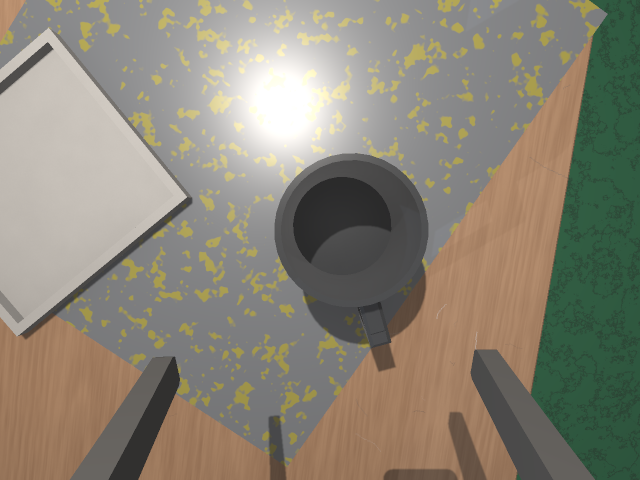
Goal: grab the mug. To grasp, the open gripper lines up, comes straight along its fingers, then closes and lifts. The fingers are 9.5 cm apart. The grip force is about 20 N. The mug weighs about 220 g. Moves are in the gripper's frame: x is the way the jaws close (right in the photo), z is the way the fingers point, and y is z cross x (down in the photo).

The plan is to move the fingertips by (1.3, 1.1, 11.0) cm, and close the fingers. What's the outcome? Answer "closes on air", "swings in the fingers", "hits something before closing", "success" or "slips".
success

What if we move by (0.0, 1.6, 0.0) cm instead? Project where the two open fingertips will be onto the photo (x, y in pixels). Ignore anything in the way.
(185, 405) and (465, 399)

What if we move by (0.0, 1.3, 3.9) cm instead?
(213, 326) and (434, 321)
